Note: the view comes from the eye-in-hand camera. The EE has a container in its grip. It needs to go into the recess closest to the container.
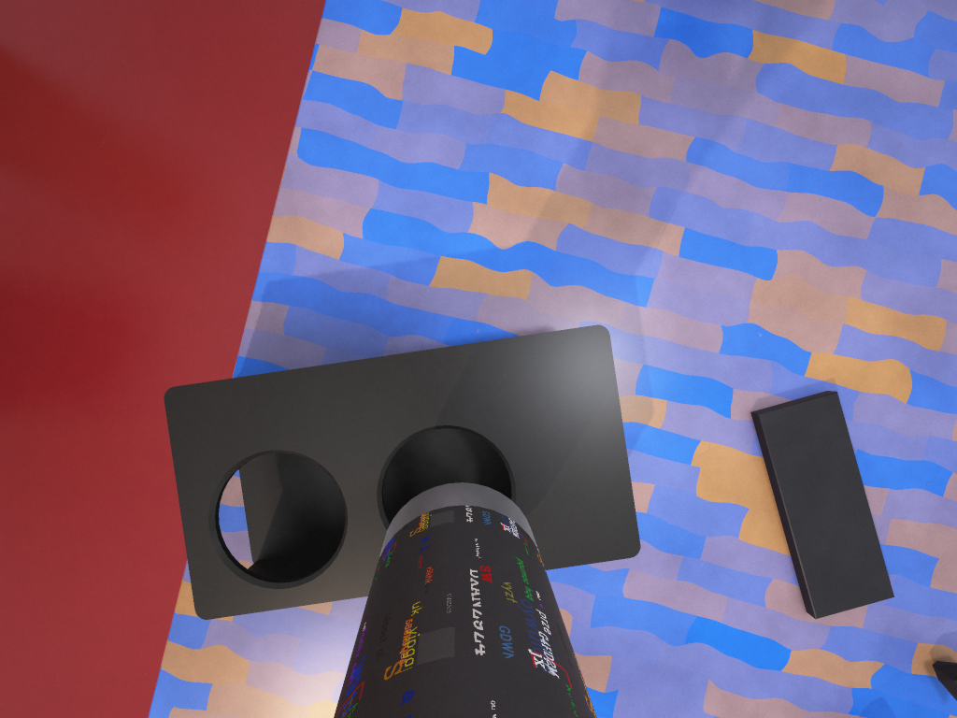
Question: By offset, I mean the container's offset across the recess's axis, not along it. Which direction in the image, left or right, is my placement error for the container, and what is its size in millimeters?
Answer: Right, 10.2 mm
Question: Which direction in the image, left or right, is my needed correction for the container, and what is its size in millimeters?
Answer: Left, 10.2 mm
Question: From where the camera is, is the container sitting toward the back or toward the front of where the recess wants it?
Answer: back
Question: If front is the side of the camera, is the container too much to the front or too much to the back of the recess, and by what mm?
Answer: Too much to the back, 12.6 mm.
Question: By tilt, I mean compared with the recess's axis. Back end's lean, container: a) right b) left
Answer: a
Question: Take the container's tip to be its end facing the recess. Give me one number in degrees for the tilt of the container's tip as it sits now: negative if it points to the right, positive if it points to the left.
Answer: +5°
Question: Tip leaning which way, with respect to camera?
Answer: Toward the camera.
